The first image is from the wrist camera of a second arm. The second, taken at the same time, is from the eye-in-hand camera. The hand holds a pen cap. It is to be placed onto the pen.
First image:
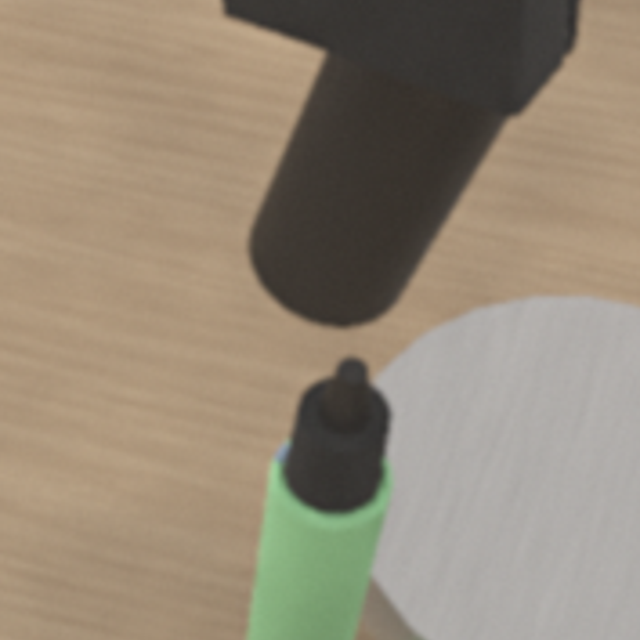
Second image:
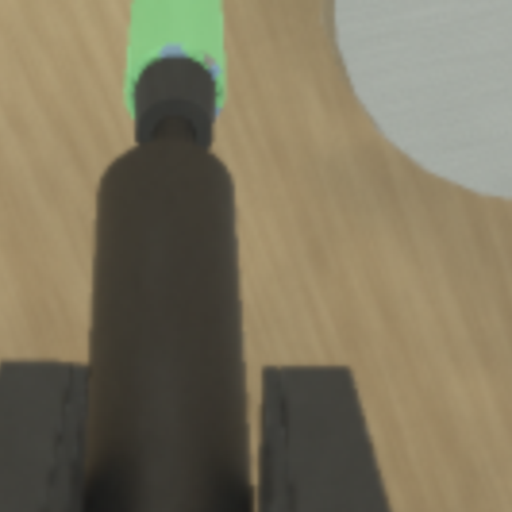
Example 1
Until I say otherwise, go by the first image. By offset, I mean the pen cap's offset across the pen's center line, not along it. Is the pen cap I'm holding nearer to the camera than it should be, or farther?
It's farther than it should be.
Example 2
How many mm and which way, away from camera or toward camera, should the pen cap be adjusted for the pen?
0.8 mm toward the camera.
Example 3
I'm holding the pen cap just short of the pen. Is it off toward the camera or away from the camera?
It's off away from the camera.
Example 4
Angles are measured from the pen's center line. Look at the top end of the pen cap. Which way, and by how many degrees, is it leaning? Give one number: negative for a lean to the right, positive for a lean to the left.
-11.6°
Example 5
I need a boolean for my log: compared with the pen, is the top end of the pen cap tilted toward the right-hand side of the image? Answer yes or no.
yes
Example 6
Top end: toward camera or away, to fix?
away
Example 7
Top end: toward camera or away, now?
toward
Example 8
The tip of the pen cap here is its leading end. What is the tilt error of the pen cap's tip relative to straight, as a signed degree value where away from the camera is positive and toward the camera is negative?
+3.8°
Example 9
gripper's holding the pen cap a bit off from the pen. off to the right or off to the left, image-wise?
to the left
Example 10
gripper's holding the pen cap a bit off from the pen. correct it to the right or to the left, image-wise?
to the right
